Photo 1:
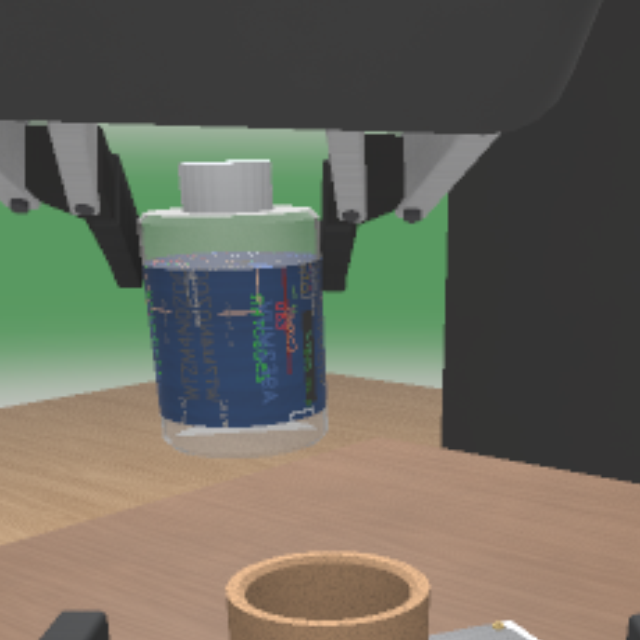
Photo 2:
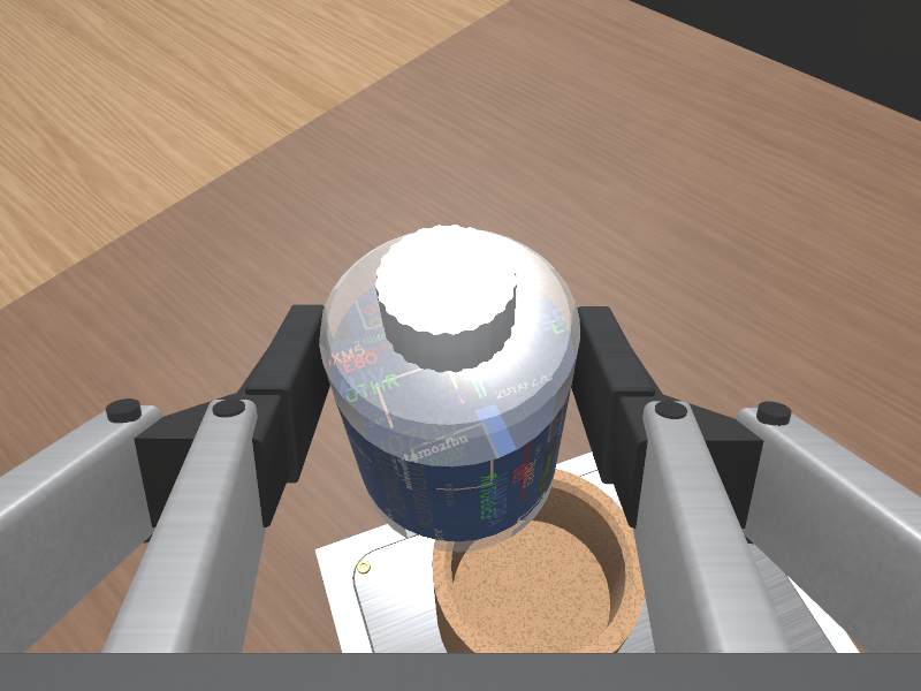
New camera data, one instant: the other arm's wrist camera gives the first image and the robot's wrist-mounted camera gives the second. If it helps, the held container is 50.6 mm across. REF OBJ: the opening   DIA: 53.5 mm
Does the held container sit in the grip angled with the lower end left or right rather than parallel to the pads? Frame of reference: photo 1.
Right
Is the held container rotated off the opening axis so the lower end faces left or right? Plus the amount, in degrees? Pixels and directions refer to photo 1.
1.4° right
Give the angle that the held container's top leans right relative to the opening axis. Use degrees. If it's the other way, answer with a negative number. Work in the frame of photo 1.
-1.4
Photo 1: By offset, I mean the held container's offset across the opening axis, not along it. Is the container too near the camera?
No
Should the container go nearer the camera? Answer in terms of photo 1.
Yes
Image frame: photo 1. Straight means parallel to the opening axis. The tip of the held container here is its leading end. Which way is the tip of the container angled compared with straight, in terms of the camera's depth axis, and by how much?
Away from the camera, 2.1°
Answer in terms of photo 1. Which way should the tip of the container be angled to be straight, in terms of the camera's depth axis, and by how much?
Toward the camera, 2.1°
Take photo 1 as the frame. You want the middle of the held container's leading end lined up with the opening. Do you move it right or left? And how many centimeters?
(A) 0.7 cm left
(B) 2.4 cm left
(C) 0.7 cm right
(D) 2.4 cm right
D
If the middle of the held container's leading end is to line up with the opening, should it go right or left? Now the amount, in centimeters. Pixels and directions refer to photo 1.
2.4 cm right
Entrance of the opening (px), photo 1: (328, 585)
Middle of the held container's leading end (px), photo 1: (246, 437)
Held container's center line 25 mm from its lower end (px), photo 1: (240, 353)
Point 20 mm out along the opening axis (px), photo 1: (327, 525)
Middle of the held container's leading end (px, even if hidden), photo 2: (458, 460)
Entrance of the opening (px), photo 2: (538, 562)
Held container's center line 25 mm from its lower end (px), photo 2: (455, 414)
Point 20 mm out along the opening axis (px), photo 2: (544, 537)
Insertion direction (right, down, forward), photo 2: [0.00, 0.59, 0.80]
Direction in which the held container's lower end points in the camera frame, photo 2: [0.03, 0.56, 0.83]
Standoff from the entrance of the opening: 4.5 cm
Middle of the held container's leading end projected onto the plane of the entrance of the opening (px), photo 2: (459, 526)
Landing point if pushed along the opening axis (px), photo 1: (254, 574)
